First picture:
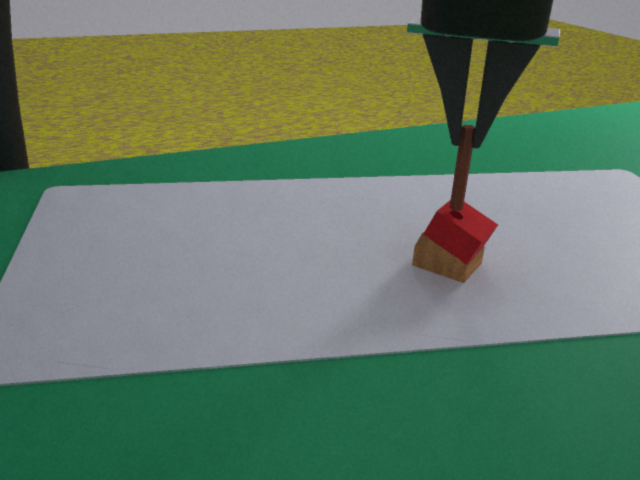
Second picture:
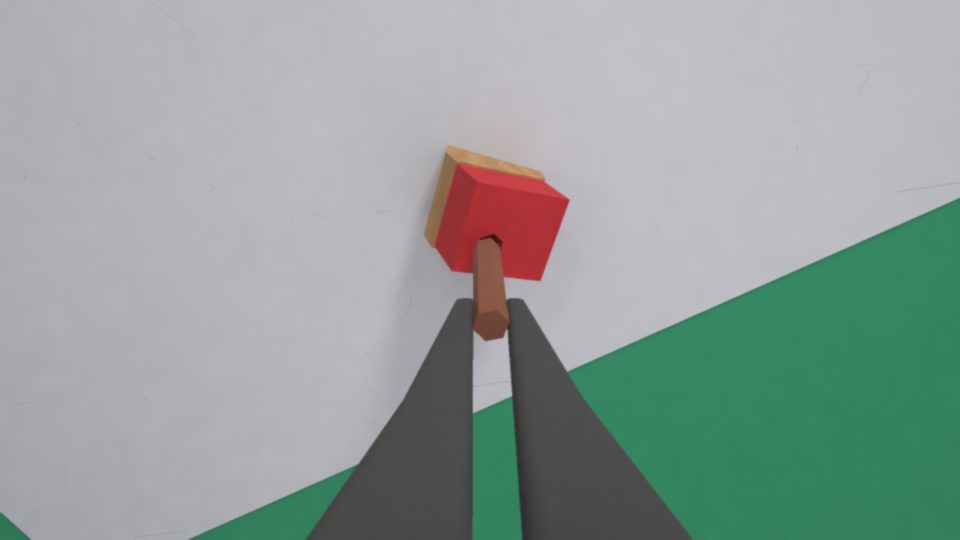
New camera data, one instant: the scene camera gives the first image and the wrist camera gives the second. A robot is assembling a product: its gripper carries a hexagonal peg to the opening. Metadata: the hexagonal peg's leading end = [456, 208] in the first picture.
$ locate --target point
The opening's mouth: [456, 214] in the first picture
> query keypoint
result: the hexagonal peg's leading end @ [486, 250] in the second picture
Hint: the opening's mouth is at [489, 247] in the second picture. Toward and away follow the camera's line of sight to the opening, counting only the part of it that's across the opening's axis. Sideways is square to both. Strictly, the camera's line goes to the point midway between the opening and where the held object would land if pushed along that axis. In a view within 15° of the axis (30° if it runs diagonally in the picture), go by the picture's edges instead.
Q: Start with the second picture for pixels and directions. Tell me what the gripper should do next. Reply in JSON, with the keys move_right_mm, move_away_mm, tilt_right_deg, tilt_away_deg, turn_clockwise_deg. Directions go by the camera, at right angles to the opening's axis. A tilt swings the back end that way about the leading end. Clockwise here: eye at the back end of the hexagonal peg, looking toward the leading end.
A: {"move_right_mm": 1.4, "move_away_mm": 2.4, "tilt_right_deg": 11, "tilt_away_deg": 18, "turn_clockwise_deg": -2}
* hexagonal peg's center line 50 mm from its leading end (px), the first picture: [466, 138]
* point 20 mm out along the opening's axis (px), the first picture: [470, 192]
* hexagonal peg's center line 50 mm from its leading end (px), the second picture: [490, 312]
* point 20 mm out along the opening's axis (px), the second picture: [511, 272]
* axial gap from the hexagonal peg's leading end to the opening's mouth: 3.9 mm
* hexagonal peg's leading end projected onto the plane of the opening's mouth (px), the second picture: [482, 245]
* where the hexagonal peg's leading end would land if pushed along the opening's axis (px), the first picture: [453, 212]

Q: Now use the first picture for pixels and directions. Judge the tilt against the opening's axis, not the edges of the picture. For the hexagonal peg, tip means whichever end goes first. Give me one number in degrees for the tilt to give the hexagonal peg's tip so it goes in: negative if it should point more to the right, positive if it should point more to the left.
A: +20.8°

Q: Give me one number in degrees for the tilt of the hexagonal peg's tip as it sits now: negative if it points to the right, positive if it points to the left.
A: -20.8°
